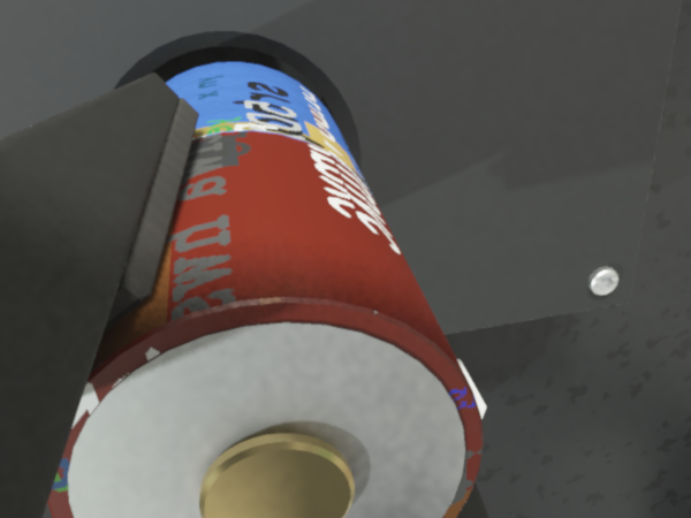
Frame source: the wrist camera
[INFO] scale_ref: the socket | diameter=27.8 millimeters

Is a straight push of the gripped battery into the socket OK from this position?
Yes. It's lined up and straight, so push it straight in.
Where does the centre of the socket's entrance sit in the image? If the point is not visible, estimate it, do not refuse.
[232, 170]
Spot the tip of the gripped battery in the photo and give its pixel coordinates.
[237, 176]
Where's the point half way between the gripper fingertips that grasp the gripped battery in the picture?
[255, 261]
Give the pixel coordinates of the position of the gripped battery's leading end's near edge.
[224, 61]
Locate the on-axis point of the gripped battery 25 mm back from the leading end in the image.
[251, 281]
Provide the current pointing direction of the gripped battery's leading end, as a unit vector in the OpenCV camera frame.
[-0.18, -0.55, 0.81]
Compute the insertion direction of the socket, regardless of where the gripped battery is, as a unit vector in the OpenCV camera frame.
[-0.18, -0.55, 0.82]
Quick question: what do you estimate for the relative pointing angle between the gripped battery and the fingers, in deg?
9°
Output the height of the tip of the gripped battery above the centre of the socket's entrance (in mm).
3.1 mm
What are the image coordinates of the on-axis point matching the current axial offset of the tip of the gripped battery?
[233, 179]
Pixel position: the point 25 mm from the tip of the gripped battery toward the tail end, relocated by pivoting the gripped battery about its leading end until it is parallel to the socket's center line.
[250, 280]
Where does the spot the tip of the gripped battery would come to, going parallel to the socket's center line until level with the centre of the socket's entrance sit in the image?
[236, 166]
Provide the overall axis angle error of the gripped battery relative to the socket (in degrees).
0°
